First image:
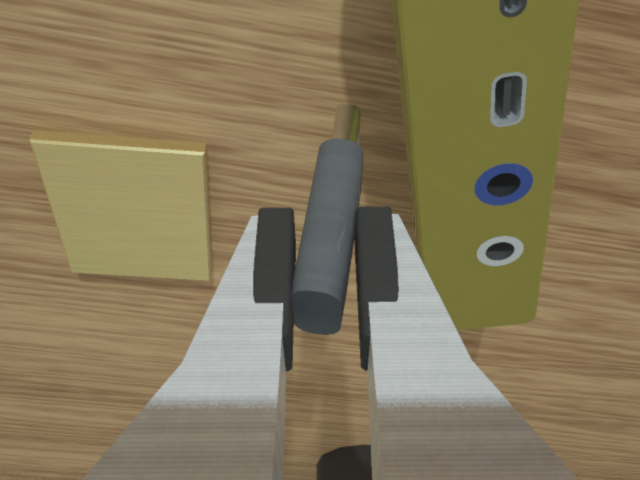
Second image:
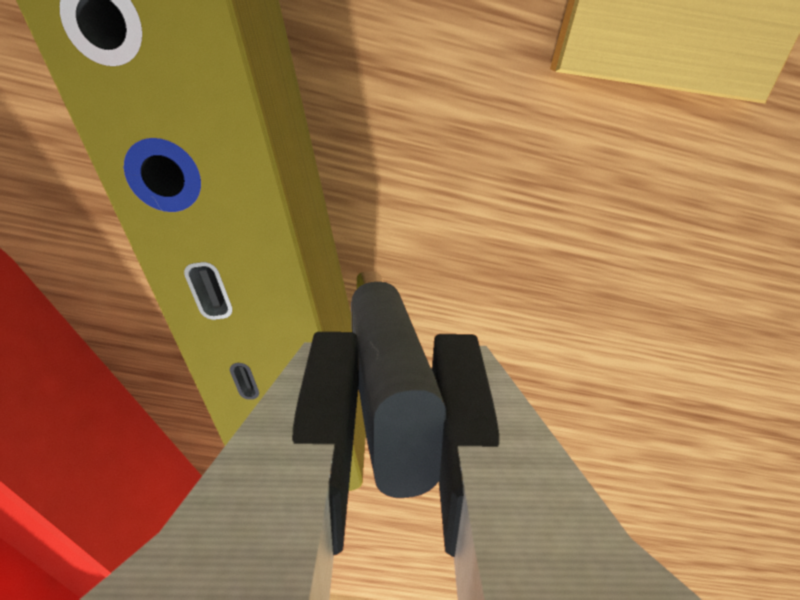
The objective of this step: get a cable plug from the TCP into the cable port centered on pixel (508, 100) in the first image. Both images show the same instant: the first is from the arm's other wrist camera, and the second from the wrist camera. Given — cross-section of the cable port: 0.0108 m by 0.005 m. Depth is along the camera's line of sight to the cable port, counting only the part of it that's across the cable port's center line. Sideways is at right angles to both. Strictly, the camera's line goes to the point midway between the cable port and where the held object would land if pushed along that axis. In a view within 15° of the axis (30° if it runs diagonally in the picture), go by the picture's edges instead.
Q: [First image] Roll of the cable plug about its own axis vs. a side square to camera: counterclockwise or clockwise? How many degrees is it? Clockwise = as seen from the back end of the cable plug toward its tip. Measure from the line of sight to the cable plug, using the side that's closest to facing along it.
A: Counterclockwise, 6°
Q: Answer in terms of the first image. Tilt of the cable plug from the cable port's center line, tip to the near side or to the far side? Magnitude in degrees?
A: Near side, 5°
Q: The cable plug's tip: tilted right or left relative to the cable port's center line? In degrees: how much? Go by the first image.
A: Right, 11°
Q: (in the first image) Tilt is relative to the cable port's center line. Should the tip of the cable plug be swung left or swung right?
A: It should be swung left.
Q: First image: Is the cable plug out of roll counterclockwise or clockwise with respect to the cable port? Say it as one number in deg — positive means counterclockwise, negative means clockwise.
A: -10
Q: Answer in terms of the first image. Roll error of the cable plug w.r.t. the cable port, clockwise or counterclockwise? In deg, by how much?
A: Clockwise, 10°
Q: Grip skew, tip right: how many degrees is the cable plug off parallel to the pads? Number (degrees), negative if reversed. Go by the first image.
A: 9
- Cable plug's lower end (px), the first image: [348, 123]
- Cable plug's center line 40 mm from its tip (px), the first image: [316, 312]
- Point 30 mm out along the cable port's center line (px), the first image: [547, 214]
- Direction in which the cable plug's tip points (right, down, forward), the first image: [0.15, -0.82, 0.55]
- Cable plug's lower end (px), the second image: [369, 297]
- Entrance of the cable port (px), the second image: [208, 291]
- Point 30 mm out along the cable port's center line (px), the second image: [137, 403]
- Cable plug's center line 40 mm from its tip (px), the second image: [409, 445]
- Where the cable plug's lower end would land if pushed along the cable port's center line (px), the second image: [370, 286]
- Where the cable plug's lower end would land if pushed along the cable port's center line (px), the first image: [347, 110]
